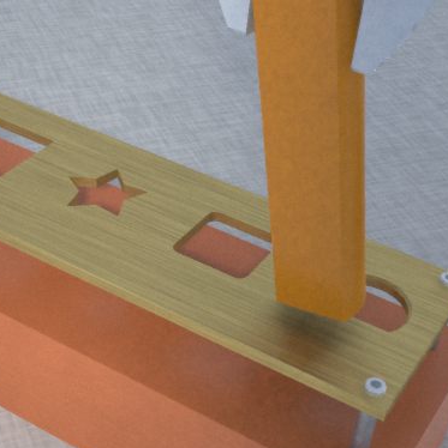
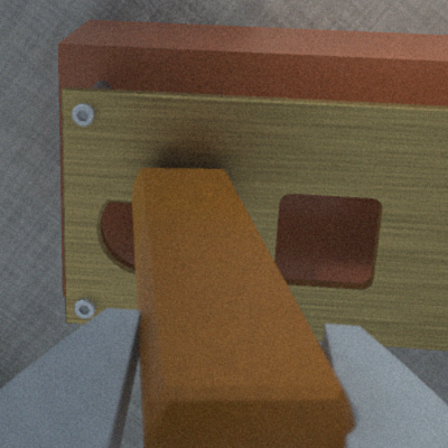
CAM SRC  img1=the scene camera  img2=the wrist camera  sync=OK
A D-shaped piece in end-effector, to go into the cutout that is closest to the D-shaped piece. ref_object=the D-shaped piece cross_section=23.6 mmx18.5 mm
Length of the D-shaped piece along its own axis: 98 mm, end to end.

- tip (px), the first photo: (320, 299)
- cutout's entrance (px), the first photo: (365, 302)
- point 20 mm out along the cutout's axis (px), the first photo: (379, 244)
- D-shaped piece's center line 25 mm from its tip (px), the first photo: (317, 224)
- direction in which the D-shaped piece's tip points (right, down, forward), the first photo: [0.11, 0.76, 0.64]
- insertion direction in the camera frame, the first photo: [-0.07, 0.77, 0.64]
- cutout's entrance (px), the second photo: (146, 230)
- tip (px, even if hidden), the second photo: (181, 194)
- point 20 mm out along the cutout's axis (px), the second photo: (136, 268)
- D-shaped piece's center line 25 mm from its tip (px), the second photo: (191, 229)
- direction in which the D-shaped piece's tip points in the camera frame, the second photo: [-0.06, -0.21, 0.97]
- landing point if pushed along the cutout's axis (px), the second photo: (183, 186)
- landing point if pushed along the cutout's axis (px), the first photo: (317, 314)
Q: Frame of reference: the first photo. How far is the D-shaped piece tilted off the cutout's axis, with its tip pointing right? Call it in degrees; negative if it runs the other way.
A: 10
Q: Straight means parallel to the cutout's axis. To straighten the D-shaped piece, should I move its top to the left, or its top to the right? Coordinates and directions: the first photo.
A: Top to the right
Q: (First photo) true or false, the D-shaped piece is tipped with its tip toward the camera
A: false
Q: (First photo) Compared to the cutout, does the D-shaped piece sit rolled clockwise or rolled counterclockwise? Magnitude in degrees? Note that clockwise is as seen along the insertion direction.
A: 0°
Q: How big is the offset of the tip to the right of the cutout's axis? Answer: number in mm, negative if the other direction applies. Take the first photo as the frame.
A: -12.0
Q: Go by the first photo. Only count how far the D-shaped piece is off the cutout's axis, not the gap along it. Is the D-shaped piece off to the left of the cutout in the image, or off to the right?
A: It's off to the left.
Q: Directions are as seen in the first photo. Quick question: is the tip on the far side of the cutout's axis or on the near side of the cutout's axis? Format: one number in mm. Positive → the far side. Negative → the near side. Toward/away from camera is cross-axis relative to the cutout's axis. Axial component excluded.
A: -9.2
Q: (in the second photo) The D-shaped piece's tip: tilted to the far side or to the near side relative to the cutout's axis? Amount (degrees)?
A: 7° to the far side
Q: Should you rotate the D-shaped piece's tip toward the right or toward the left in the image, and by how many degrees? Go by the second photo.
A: Toward the right, 7°
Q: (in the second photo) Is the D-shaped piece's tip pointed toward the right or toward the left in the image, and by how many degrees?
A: Toward the left, 7°
